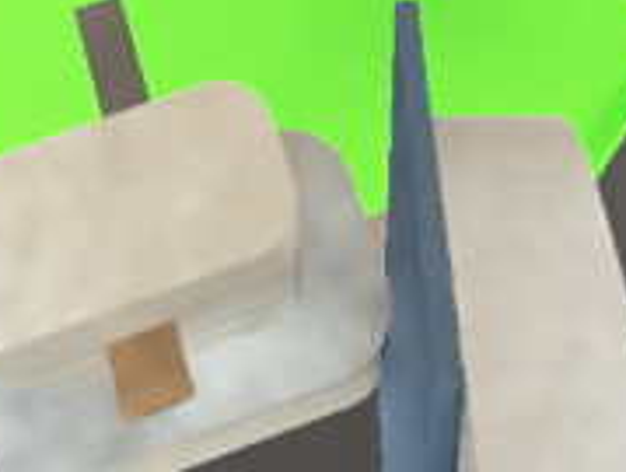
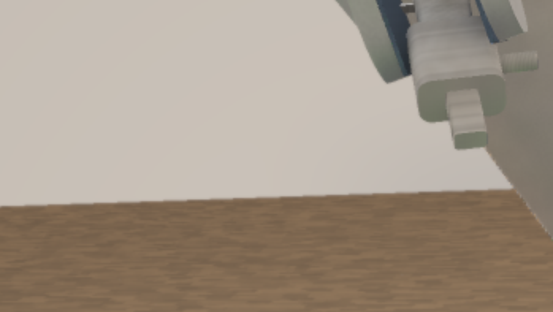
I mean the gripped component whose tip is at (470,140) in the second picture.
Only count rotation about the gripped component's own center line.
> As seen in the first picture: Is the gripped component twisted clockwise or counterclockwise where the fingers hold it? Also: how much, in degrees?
counterclockwise, 19°
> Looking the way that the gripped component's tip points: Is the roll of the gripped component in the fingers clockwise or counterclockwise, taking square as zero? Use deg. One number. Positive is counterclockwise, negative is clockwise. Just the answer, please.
+19
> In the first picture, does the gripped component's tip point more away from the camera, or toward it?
away
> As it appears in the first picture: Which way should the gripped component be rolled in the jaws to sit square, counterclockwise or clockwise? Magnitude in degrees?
clockwise, 19°
